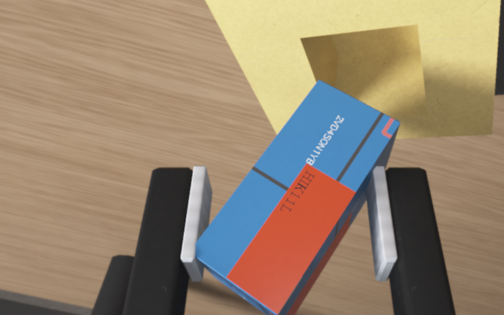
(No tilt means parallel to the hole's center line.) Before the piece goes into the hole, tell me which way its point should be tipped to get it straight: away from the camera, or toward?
Away
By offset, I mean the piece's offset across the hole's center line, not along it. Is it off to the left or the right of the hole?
left
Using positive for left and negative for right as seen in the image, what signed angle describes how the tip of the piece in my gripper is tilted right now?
-25.8°
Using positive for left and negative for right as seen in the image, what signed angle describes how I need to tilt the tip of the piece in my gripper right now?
25.8°
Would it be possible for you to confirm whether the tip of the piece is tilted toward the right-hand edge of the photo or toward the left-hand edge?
It is tilted toward the right-hand edge.
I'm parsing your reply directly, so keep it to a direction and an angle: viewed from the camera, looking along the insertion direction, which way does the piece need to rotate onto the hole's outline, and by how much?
counterclockwise 16.8°
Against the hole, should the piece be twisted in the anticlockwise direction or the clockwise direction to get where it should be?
anticlockwise
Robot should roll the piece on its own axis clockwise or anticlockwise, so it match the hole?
anticlockwise
